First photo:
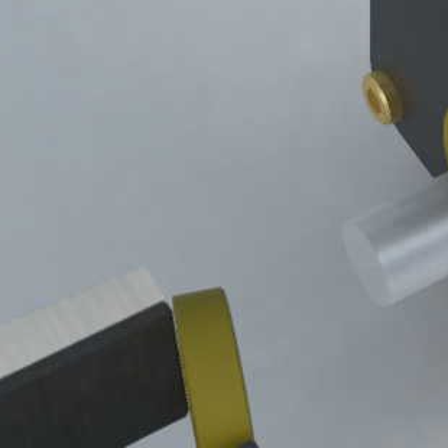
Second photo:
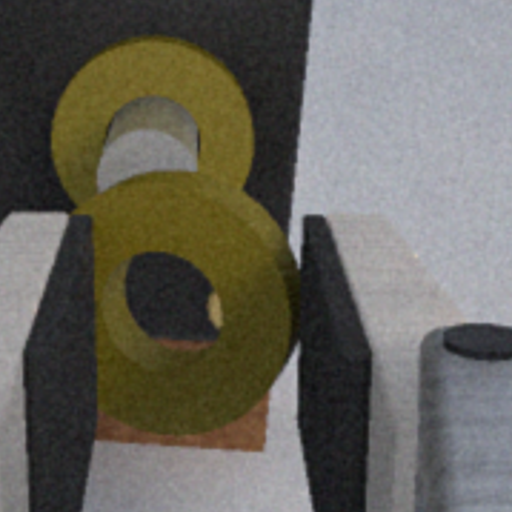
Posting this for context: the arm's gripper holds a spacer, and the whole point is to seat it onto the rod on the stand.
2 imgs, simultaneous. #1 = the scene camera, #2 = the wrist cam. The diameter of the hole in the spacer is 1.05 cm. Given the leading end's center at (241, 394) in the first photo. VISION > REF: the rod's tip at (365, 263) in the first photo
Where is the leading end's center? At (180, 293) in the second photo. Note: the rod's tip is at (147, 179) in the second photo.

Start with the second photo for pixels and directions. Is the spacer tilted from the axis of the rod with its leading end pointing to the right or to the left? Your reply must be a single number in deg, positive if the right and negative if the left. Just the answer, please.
18

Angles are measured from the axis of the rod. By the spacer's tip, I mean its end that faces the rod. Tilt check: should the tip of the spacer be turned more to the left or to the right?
left

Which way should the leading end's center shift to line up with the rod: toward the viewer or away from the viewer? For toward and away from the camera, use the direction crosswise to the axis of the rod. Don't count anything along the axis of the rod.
toward

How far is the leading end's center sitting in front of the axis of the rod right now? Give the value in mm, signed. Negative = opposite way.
-5.7

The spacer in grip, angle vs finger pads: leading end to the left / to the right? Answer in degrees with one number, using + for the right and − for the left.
18
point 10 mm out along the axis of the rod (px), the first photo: (281, 305)
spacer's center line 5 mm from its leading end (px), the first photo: (193, 403)
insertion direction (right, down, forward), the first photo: [0.87, -0.37, 0.34]
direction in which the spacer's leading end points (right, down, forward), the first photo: [0.98, -0.16, 0.14]
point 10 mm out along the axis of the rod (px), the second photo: (143, 205)
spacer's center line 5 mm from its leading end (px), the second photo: (161, 311)
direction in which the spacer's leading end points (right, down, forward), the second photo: [0.30, -0.28, 0.91]
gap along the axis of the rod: 16.9 mm
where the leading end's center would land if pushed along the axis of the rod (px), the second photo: (182, 238)
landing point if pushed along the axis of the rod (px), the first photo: (384, 321)

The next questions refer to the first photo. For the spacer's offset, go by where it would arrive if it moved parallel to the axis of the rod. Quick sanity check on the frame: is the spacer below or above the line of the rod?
Below

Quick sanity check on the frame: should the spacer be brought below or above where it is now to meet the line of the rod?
Above
